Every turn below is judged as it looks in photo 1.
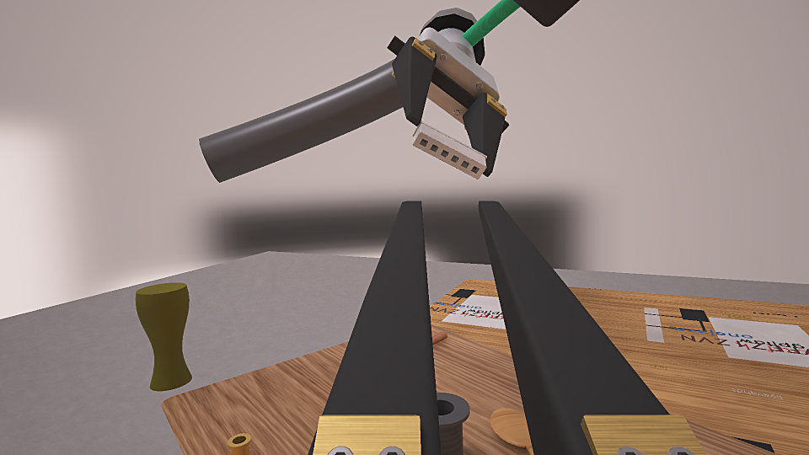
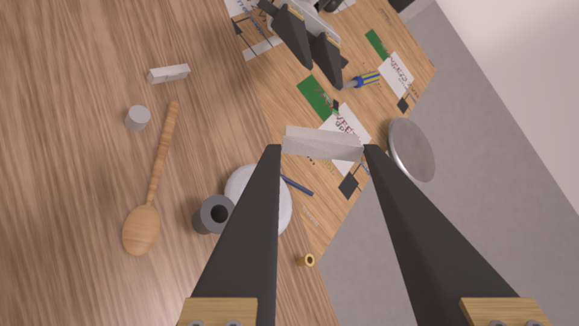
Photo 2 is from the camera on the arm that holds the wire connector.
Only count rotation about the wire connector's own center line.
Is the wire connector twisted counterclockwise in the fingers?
yes
